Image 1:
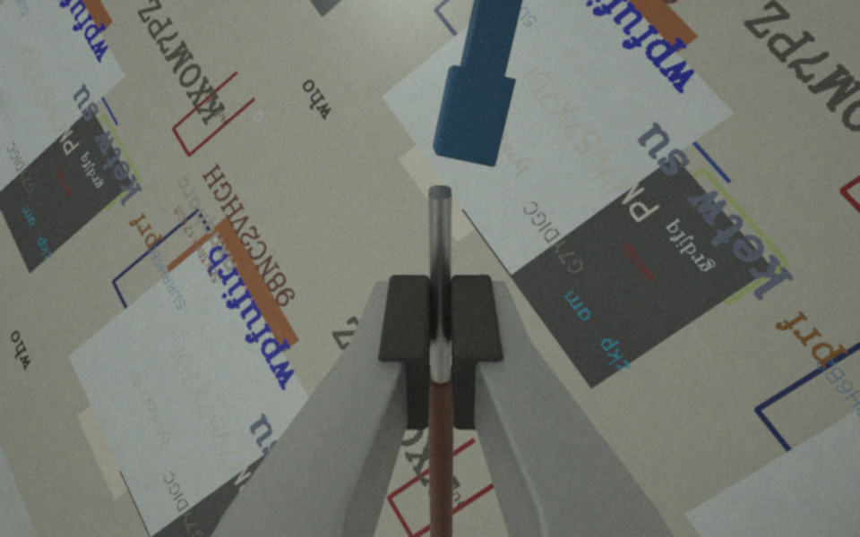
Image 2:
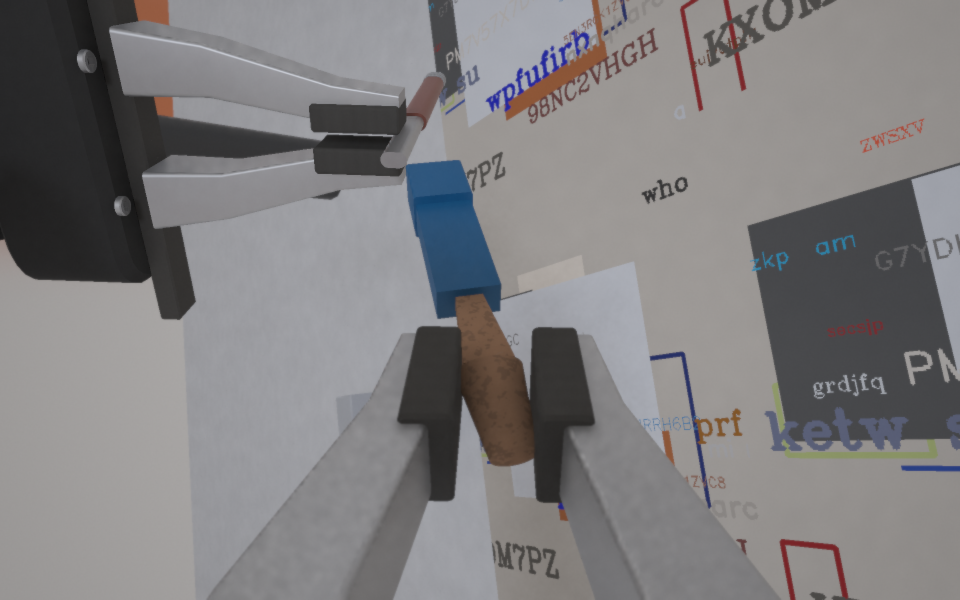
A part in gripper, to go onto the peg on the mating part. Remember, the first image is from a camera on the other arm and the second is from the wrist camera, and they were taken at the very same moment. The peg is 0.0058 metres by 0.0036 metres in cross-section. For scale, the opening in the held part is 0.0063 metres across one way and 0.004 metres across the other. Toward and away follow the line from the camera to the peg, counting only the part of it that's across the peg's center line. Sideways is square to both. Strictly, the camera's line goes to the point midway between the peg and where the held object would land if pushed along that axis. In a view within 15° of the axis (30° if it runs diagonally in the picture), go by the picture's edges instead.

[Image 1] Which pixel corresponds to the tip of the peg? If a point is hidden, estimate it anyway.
[440, 192]
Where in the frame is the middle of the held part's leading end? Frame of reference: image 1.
[462, 157]
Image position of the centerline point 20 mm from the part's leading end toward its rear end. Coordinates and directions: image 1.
[490, 30]
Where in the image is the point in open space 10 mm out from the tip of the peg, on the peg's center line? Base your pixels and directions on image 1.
[439, 128]
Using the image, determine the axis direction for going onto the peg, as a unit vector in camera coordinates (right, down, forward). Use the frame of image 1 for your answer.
[0.01, 0.87, 0.49]
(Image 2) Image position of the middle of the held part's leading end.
[433, 181]
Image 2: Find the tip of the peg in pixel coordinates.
[393, 160]
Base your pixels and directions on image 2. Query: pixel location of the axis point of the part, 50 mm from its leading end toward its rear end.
[480, 339]
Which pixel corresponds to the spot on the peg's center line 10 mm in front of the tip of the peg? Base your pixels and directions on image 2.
[386, 173]
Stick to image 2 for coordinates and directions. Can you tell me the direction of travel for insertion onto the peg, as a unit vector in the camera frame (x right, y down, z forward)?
[0.02, -0.46, 0.89]
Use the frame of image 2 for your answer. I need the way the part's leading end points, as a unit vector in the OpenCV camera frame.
[-0.21, -0.63, 0.75]
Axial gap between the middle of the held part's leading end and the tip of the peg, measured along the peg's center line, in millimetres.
2.4 mm
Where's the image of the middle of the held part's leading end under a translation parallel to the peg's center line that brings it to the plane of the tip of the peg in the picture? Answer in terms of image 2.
[434, 177]
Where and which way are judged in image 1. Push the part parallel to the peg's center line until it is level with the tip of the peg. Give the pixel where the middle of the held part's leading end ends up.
[461, 171]
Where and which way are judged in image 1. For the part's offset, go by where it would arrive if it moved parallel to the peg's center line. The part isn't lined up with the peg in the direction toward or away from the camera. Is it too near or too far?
Too far
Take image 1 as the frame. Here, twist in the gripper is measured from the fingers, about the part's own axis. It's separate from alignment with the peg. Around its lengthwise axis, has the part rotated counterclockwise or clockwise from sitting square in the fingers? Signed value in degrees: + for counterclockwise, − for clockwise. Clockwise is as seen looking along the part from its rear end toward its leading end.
-2
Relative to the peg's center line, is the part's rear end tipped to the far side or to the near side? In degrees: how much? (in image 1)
far side, 14 degrees
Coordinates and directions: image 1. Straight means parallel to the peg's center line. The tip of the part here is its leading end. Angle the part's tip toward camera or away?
away
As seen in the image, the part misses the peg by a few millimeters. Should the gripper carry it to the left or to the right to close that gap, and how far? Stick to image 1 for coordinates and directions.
To the left, 3.5 mm
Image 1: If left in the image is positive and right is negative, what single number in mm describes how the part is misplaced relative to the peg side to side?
-3.5 mm
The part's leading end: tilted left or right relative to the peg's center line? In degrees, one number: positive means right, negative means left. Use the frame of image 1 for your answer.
-12
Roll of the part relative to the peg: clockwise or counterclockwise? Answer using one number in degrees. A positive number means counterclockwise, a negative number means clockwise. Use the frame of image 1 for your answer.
2
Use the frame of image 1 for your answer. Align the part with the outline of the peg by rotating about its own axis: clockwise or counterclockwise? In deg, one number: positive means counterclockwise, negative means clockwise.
-2
